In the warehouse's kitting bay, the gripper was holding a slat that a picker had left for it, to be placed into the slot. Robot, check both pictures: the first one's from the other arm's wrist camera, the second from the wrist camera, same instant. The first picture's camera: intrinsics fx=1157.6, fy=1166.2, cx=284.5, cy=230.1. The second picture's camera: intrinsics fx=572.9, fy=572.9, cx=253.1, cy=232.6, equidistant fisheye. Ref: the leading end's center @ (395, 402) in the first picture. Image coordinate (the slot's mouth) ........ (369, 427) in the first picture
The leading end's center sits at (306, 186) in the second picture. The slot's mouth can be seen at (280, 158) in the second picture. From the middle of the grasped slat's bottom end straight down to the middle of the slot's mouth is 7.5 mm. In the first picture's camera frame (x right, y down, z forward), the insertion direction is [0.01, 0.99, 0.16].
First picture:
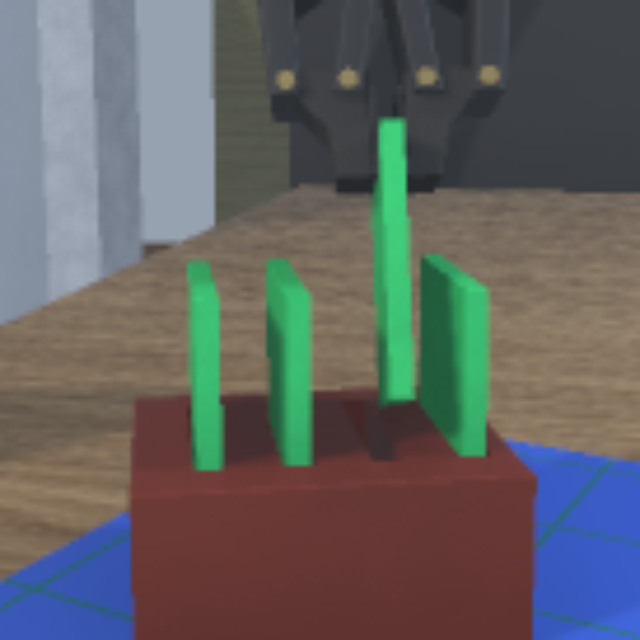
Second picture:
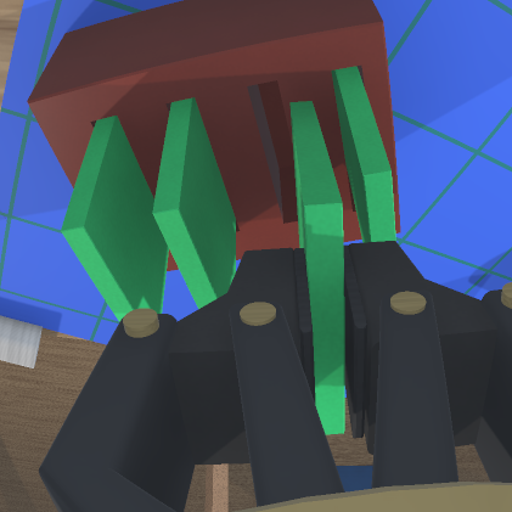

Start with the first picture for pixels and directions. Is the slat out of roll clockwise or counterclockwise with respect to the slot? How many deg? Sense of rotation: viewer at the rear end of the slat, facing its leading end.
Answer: clockwise, 7°

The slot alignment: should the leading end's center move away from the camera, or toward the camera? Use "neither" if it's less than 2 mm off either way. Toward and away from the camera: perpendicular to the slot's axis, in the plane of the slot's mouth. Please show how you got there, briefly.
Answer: The first picture: leading end at (395, 402), slot at (369, 427)
The second picture: leading end at (306, 186), slot at (280, 158)
Let g be the gap along the axis, d the offset away from the first picture's camera, and s the offset to the right in the first picture
s ≈ 6.1 mm
In the first picture it looks 6.0 mm out along the axis: 0.95 g + 0.32 d = 6.0
In the second picture it looks 7.6 mm out along the axis: 0.61 g - 0.79 d + 0.06 s = 7.6
Solving: g = 7.5 mm, d = -3.4 mm
Answer: away

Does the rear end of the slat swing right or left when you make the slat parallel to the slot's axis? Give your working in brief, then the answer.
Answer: Leading end at (395, 402)
50 mm back along its center line: (387, 197)
If it were straight, that would be at (396, 194)
The difference has a component of 8.1 px left
At about 4.18 px/mm, that's 8.1 / 4.18 = 1.9 mm
Its rear end leans asin(1.9 / 50) = 2° that way, so its leading end points right
Answer: right

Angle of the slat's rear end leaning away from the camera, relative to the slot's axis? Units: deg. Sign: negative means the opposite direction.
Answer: +19

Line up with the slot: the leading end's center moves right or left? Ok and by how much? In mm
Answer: left, 6.1 mm

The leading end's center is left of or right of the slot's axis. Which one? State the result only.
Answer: right
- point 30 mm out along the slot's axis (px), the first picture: (369, 306)
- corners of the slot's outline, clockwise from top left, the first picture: (339, 400), (367, 399), (404, 460), (372, 461)
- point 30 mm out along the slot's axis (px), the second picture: (288, 242)
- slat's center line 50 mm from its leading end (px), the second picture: (321, 291)
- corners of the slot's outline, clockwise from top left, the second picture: (246, 86), (277, 80), (308, 219), (283, 223)
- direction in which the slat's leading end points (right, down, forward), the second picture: [0.03, -0.44, 0.90]
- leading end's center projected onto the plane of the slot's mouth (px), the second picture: (303, 168)
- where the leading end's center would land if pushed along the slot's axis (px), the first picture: (394, 432)

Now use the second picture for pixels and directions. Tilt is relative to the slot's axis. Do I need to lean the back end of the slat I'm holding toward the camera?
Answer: No.
